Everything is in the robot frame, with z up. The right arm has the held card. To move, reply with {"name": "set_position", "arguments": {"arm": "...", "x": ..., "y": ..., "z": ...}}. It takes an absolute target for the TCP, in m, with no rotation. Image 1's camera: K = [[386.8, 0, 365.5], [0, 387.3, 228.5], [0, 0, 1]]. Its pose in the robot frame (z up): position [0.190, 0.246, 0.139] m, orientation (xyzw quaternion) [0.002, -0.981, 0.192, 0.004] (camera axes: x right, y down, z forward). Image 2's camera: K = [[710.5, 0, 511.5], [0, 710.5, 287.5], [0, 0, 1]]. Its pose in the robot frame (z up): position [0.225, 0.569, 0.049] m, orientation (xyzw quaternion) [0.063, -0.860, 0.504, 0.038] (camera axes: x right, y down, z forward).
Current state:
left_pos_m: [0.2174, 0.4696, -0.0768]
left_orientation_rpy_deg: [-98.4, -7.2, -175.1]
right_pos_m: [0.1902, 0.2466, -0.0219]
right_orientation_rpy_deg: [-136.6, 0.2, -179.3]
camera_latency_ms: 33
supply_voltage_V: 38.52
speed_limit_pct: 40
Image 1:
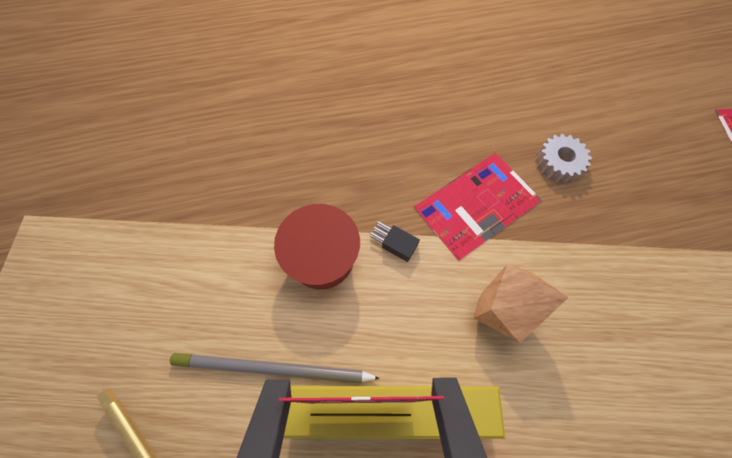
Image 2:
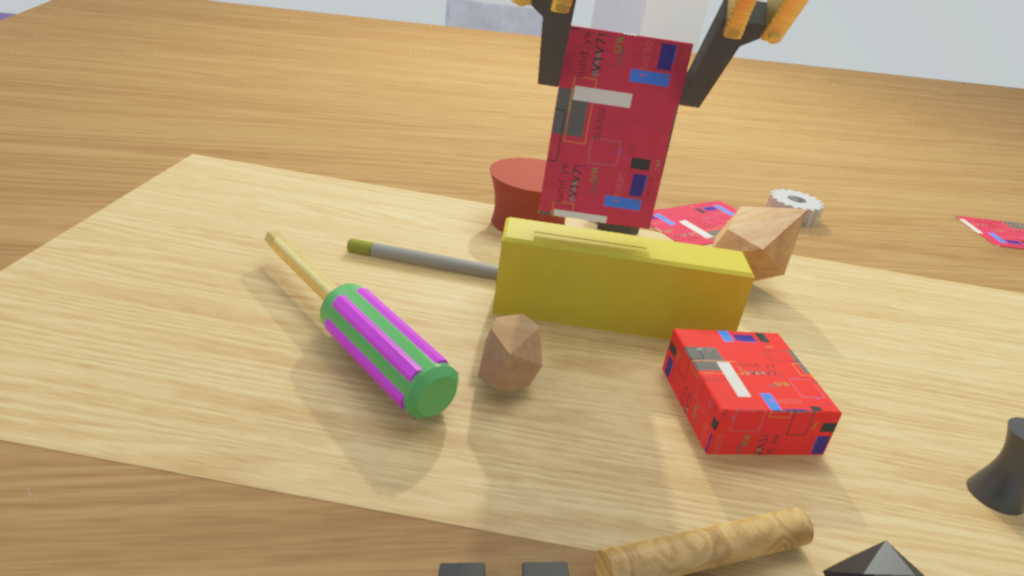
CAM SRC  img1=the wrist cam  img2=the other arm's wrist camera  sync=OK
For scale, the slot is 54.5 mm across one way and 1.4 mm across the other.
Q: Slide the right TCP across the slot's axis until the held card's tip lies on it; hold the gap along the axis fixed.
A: {"name": "set_position", "arguments": {"arm": "right", "x": 0.1906, "y": 0.2531, "z": -0.0219}}
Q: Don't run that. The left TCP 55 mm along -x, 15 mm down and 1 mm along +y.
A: {"name": "set_position", "arguments": {"arm": "left", "x": 0.1624, "y": 0.4706, "z": -0.0918}}
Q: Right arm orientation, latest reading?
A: [-136.6, 0.2, -179.3]
